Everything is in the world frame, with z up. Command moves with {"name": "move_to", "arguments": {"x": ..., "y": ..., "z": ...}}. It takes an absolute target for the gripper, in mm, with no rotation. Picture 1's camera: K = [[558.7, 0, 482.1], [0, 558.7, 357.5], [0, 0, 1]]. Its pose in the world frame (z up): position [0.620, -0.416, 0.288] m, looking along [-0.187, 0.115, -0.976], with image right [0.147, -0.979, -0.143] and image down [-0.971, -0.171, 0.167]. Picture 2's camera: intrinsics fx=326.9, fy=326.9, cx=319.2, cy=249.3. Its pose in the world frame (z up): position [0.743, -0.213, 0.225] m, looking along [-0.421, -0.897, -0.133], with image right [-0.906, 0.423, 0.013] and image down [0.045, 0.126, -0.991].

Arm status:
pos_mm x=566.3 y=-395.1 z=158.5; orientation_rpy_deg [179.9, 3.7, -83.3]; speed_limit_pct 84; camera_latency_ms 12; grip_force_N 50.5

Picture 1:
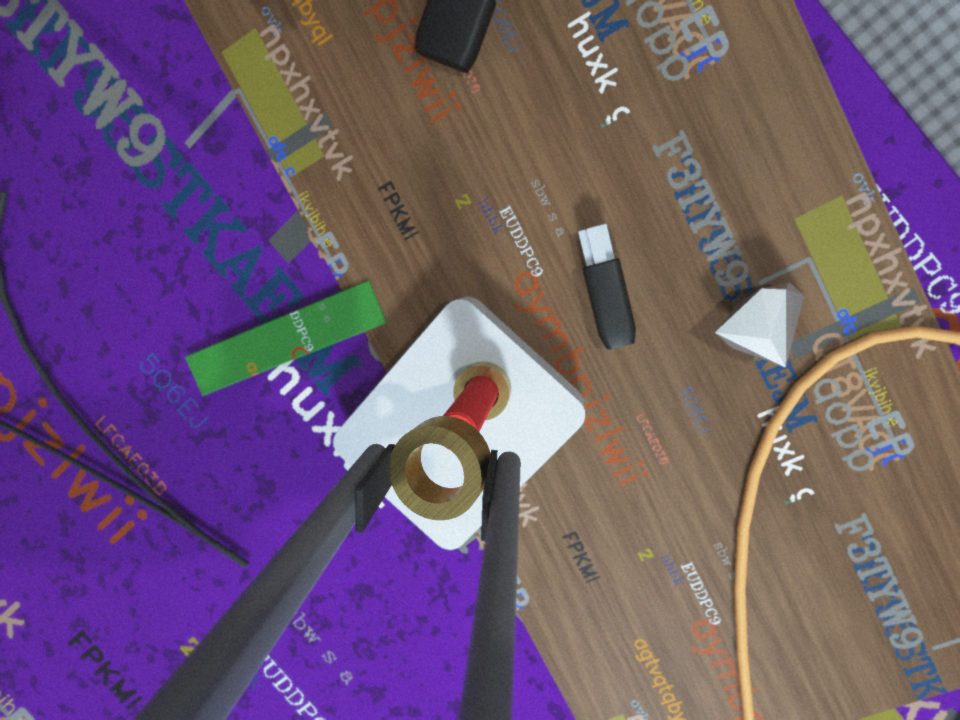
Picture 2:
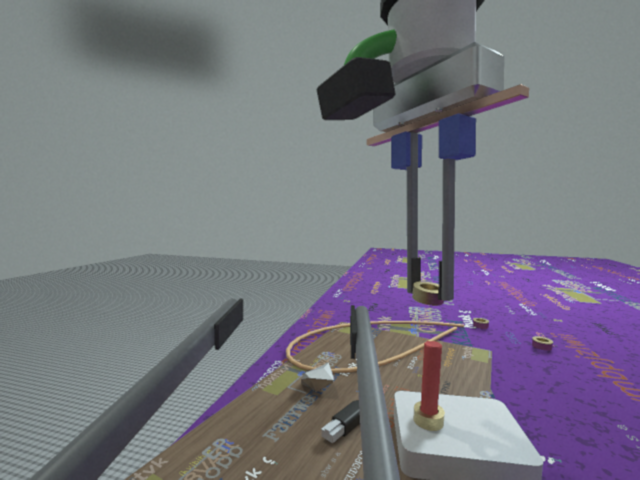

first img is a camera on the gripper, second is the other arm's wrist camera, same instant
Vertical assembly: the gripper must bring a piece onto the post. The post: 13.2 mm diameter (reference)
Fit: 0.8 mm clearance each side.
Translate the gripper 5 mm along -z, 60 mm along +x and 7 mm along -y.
{"name": "move_to", "arguments": {"x": 626.3, "y": -402.1, "z": 153.5}}

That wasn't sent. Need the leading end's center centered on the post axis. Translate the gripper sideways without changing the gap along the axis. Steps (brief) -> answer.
Now at x=566.3 y=-395.1 z=158.5
Move by x=-4.1 y=4.0 z=0.0
x: 566.3 - 4.1 = 562.2
y: -395.1 + 4.0 = -391.1
z: 158.5 + 0.0 = 158.5
=> {"name": "move_to", "arguments": {"x": 562.2, "y": -391.1, "z": 158.5}}

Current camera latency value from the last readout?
12 ms
